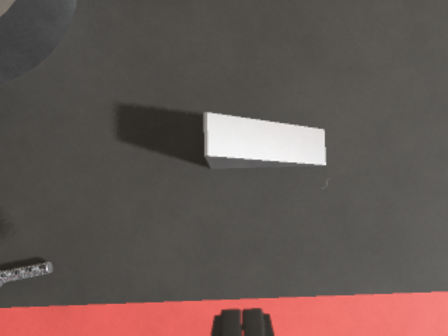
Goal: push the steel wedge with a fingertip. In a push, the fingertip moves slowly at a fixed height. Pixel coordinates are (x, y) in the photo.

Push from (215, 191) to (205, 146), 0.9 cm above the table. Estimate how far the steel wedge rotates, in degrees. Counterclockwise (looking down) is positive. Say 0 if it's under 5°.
-27

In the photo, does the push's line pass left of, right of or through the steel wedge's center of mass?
Left of it

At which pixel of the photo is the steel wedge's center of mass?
(251, 144)
